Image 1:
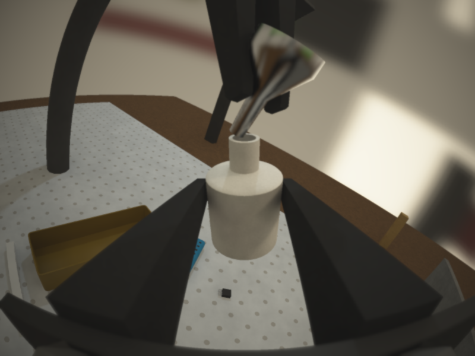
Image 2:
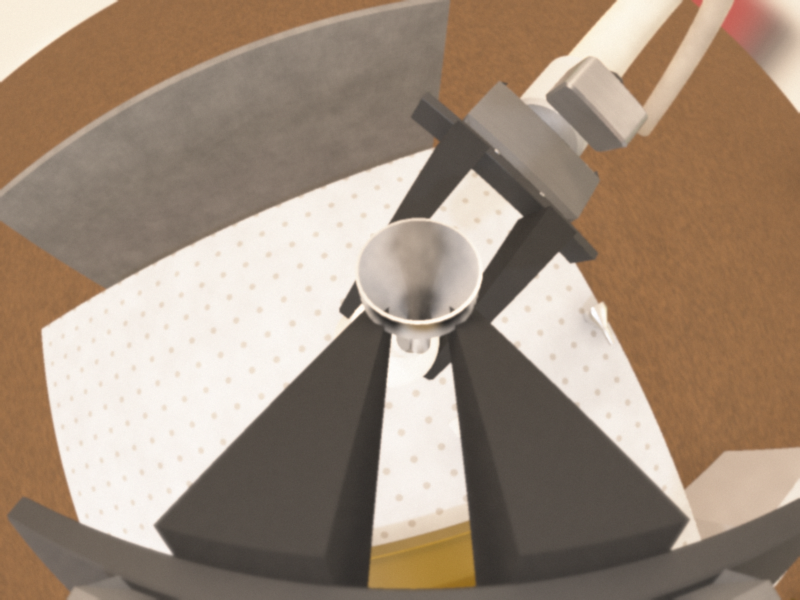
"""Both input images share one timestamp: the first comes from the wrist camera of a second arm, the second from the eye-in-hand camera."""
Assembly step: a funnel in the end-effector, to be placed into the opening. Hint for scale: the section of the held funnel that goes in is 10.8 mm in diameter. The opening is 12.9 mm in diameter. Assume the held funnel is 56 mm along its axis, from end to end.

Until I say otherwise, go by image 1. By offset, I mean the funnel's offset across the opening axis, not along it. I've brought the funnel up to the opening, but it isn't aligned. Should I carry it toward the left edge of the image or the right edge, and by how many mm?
The right edge, 4 mm

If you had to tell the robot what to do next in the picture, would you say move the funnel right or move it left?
I'd say move it right.

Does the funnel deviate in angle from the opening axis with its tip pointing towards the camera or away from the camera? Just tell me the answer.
Away

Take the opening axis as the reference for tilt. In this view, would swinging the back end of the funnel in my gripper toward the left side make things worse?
No

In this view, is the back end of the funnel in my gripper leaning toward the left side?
No
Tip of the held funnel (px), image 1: (236, 132)
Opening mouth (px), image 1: (244, 137)
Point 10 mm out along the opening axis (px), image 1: (244, 119)
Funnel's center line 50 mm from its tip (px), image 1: (286, 51)
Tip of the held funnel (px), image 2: (419, 344)
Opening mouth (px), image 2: (410, 337)
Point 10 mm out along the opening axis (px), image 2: (419, 336)
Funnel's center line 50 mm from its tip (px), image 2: (418, 277)
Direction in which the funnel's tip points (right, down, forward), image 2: [0.02, 0.50, 0.87]
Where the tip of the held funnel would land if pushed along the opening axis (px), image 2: (417, 344)
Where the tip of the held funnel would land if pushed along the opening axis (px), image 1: (236, 137)

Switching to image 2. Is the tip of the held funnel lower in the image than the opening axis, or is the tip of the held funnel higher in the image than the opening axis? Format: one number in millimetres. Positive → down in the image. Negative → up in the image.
3

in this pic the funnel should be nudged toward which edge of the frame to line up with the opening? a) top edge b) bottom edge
a
